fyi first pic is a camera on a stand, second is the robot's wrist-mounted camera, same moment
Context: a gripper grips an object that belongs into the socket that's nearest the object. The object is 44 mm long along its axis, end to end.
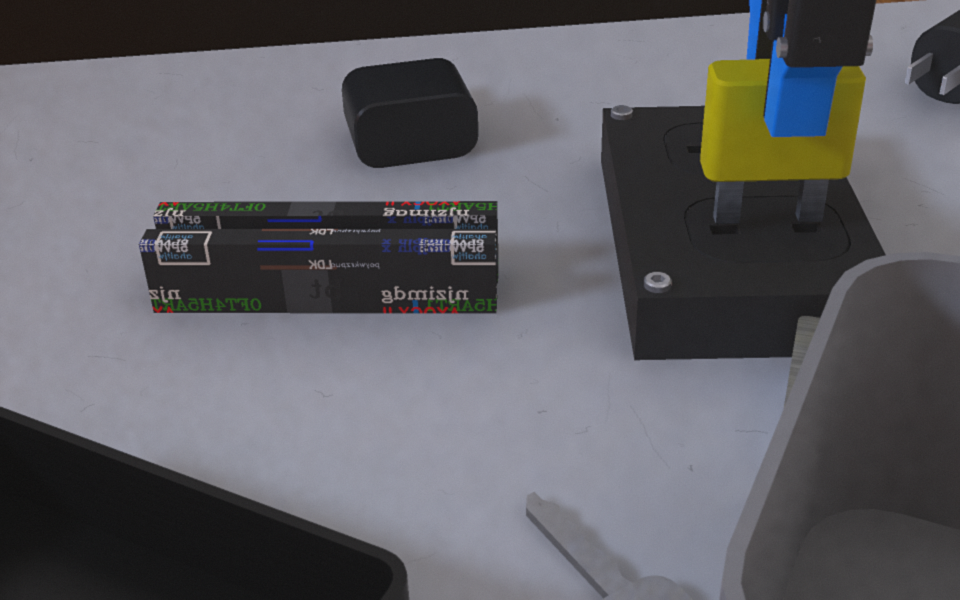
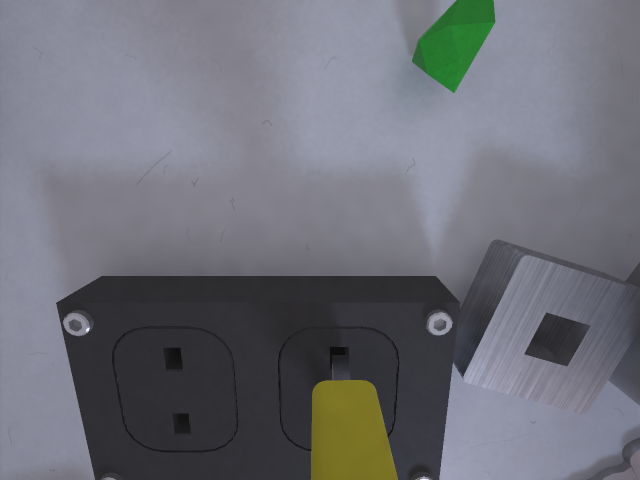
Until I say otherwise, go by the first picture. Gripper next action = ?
It's lined up and straight, so guide it straight in.
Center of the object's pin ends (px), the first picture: (767, 220)
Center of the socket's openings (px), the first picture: (765, 227)
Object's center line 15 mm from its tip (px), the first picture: (773, 170)
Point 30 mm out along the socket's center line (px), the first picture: (778, 127)
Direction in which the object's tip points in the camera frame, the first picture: [0.03, 0.82, 0.58]
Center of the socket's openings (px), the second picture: (338, 392)
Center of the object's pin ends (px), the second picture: (338, 398)
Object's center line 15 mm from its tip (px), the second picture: (342, 443)
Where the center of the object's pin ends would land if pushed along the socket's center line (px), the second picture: (338, 392)
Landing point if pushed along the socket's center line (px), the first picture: (766, 227)
